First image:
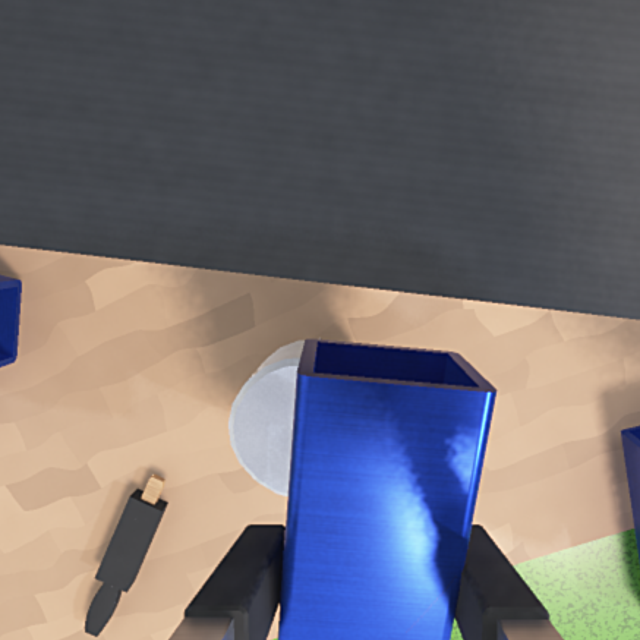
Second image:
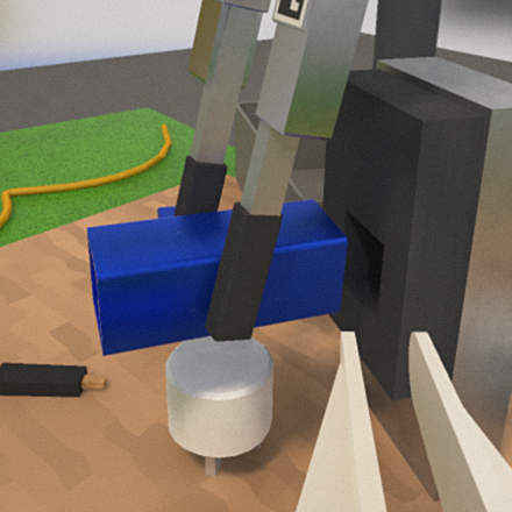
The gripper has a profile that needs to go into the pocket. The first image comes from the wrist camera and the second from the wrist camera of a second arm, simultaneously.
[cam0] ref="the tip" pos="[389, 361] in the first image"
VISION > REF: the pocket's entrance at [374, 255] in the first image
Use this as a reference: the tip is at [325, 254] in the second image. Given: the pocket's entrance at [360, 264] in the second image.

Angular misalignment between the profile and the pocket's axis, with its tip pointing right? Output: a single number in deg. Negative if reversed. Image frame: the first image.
-1

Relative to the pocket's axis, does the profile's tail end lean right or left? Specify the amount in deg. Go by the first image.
right, 1°

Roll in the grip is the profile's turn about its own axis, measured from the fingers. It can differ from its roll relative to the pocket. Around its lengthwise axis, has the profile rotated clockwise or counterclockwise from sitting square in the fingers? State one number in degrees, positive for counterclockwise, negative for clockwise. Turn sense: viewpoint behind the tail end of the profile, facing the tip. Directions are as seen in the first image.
-3

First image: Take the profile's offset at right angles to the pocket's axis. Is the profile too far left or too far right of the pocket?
right

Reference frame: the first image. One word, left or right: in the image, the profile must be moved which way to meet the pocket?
left

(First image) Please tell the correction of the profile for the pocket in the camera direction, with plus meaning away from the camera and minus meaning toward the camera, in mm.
+8.9 mm

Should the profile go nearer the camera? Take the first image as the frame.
No

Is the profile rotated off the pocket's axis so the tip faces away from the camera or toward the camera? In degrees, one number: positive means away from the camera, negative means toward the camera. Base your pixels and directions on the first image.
0

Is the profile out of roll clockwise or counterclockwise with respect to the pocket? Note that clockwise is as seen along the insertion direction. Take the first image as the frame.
clockwise
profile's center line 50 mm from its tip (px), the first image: [358, 608]
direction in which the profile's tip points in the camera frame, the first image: [0.09, -0.95, -0.31]
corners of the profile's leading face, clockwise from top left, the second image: [311, 196], [347, 238], [339, 315], [305, 267]
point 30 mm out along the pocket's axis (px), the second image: [283, 276]
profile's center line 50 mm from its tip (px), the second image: [183, 276]
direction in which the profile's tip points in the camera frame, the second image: [0.94, -0.10, 0.32]
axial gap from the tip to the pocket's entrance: 16.7 mm
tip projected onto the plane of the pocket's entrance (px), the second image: [368, 247]
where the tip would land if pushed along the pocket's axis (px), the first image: [403, 260]

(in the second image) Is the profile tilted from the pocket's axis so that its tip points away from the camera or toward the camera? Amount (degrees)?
away, 1°

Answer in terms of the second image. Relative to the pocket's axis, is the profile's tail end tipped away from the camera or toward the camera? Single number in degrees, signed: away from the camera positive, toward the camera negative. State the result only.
-1
